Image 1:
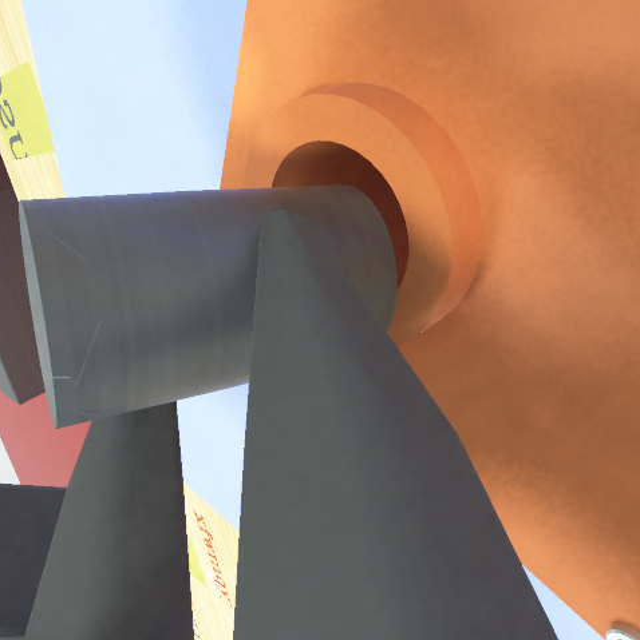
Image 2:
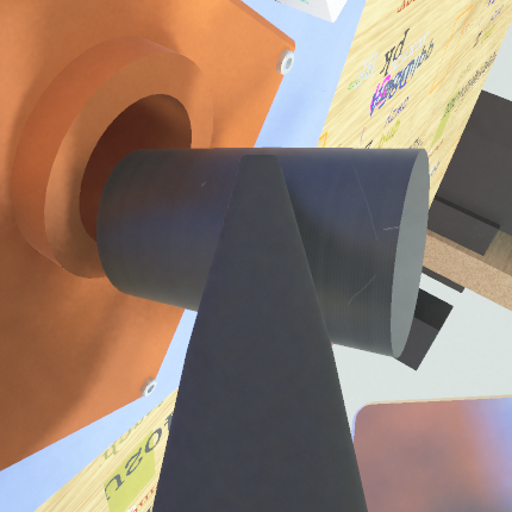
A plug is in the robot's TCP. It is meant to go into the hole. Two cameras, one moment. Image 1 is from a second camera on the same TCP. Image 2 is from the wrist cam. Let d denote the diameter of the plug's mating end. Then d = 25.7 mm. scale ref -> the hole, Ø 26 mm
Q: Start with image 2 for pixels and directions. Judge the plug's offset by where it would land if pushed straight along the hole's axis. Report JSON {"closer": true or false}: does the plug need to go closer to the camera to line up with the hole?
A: {"closer": true}

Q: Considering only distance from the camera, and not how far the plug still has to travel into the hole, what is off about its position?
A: It is too far from the camera

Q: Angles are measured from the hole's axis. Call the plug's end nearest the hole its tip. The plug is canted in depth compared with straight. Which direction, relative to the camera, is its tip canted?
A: Away from the camera

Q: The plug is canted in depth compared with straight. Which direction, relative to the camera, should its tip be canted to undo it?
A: Toward the camera

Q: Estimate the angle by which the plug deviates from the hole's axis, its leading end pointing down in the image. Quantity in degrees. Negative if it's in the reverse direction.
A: 20.2

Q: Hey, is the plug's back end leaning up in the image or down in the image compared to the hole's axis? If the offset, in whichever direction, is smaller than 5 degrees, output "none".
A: Up
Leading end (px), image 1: [345, 270]
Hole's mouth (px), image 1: [332, 230]
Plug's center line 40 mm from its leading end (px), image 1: [52, 313]
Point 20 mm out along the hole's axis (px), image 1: [229, 281]
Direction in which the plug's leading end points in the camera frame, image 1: [0.95, -0.15, 0.29]
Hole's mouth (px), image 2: [140, 173]
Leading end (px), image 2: [144, 223]
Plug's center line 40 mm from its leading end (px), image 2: [398, 252]
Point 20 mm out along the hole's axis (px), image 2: [242, 229]
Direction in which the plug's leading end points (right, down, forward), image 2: [-0.91, -0.13, 0.39]
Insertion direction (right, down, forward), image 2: [-0.82, -0.47, 0.33]
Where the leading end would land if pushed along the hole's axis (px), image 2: [123, 211]
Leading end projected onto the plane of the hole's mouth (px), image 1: [366, 259]

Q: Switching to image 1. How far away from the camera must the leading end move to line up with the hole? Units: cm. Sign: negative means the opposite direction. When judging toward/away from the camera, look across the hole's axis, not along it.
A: 0.32

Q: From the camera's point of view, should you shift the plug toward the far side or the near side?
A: The far side
